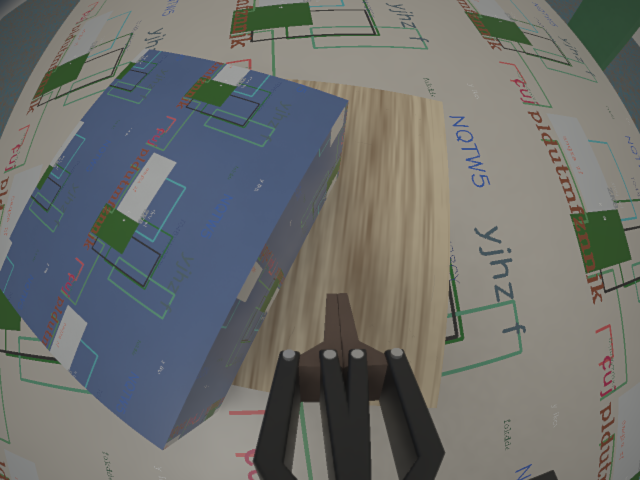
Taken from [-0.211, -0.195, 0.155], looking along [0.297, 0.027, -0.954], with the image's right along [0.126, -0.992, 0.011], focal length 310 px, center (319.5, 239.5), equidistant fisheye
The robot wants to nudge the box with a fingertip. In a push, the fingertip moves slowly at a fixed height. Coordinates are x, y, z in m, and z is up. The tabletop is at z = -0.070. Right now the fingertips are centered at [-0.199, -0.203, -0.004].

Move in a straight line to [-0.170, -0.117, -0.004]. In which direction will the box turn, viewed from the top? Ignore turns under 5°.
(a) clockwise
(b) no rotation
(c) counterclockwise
b

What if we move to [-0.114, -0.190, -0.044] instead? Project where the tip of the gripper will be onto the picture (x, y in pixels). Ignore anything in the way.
[326, 193]

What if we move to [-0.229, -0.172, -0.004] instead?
[267, 360]

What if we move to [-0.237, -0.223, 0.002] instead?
[367, 391]
